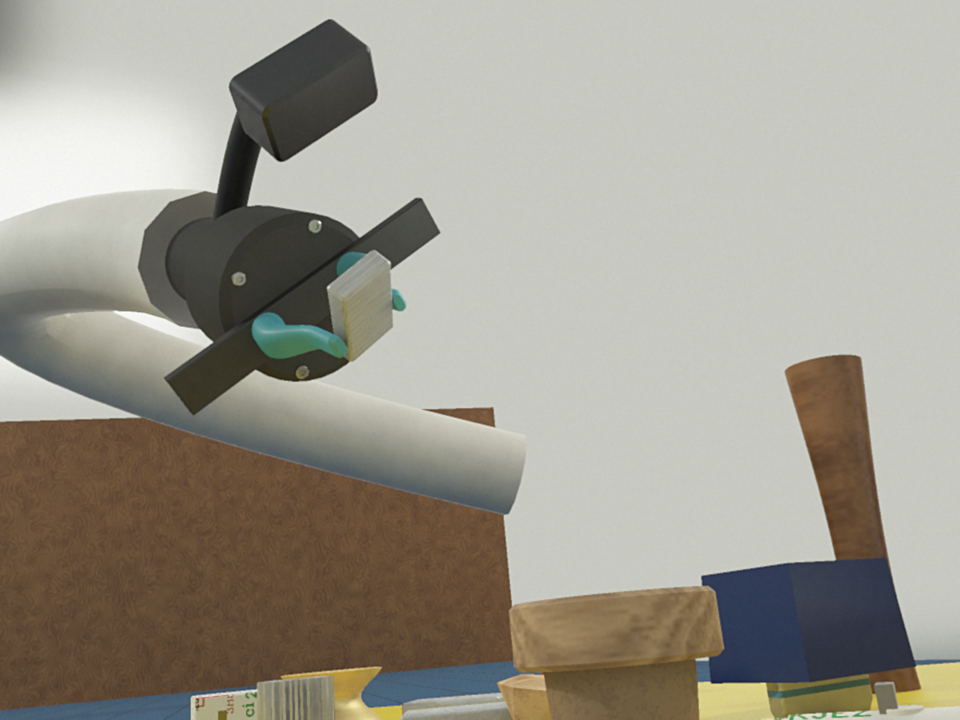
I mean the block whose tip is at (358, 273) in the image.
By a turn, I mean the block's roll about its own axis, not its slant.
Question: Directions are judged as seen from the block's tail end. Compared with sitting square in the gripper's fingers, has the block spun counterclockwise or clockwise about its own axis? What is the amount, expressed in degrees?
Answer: clockwise, 6°

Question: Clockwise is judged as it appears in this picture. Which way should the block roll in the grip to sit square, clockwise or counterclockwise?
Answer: clockwise
